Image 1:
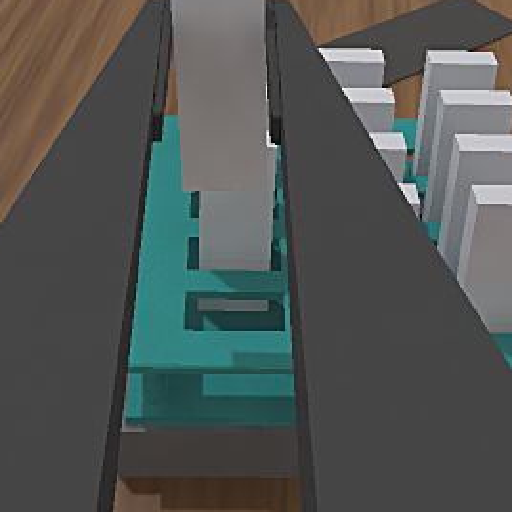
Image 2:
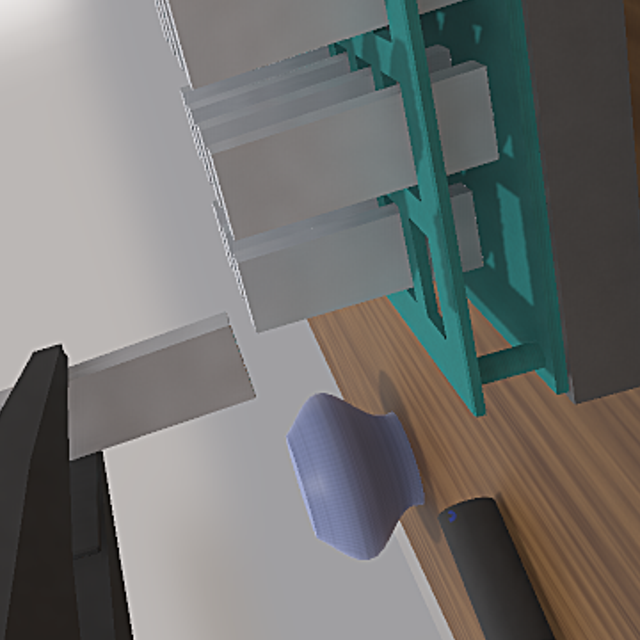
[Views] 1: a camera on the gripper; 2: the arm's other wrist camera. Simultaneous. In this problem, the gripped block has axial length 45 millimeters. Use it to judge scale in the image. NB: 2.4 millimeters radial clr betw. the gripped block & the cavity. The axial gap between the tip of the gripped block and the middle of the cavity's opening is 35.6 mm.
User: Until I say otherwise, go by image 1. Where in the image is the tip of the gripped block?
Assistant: [225, 181]
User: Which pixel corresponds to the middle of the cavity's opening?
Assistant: [234, 310]
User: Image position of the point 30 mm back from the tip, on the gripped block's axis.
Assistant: [219, 44]
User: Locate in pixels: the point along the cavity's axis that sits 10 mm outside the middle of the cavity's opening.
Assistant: [236, 274]
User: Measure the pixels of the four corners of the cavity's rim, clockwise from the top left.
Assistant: [185, 291], [283, 292], [285, 331], [183, 329]
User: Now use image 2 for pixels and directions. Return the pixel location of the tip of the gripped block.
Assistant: [241, 354]
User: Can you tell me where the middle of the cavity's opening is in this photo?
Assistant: [427, 278]
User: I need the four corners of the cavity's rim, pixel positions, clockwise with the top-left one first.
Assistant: [408, 217], [427, 236], [446, 340], [427, 316]
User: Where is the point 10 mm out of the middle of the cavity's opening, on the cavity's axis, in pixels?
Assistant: [372, 295]
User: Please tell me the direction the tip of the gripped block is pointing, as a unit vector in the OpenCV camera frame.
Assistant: [0.93, -0.33, -0.15]
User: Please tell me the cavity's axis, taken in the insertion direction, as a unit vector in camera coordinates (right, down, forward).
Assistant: [0.95, -0.29, -0.12]
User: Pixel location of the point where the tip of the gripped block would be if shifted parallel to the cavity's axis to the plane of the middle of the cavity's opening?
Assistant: [434, 297]
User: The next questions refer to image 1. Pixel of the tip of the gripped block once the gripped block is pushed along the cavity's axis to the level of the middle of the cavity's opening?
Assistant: [221, 320]
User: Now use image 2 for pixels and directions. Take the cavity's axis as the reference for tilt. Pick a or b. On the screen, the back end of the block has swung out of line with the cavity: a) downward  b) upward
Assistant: a
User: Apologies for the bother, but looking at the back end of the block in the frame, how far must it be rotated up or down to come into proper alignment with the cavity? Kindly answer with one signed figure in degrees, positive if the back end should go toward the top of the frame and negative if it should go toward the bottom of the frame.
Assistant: +3°
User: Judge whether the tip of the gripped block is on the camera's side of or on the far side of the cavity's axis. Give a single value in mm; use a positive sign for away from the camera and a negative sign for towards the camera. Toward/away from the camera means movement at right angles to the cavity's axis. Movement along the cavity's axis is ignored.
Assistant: -1
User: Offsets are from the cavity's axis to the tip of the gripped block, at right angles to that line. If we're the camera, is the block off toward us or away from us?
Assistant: toward us
